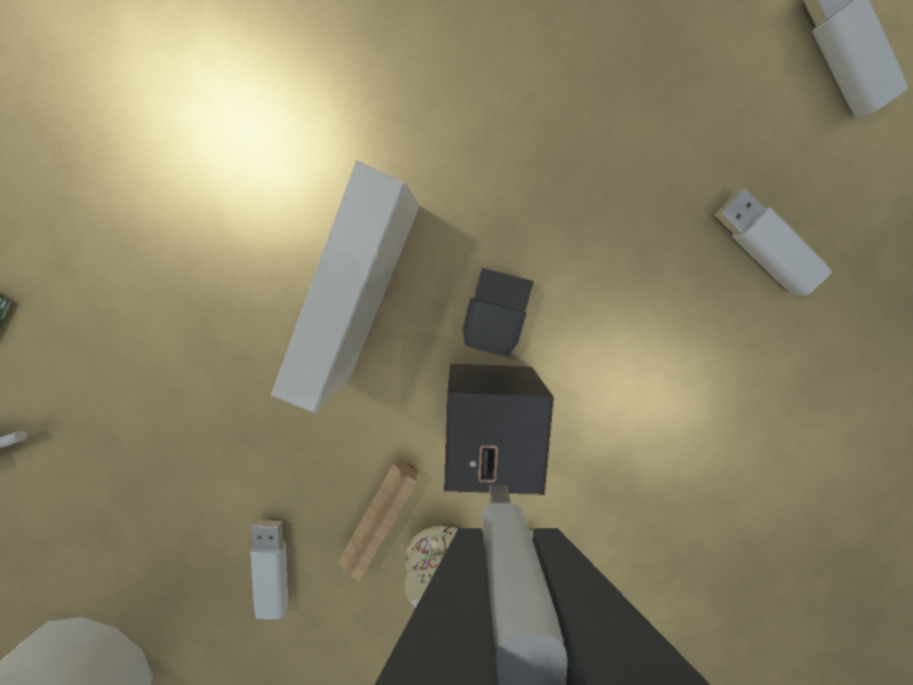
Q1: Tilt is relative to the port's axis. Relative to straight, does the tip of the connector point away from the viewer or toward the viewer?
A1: away
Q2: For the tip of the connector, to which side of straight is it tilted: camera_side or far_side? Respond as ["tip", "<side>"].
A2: ["tip", "far_side"]
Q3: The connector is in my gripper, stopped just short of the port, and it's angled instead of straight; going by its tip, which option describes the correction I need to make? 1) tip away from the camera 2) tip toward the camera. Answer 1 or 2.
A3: 2
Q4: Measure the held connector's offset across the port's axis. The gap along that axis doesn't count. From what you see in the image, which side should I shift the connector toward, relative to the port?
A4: The left
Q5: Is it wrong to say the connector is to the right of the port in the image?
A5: No
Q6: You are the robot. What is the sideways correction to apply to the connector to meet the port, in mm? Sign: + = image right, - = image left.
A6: -1 mm
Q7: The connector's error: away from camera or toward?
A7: Toward the camera.
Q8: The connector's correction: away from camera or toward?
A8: Away from the camera.
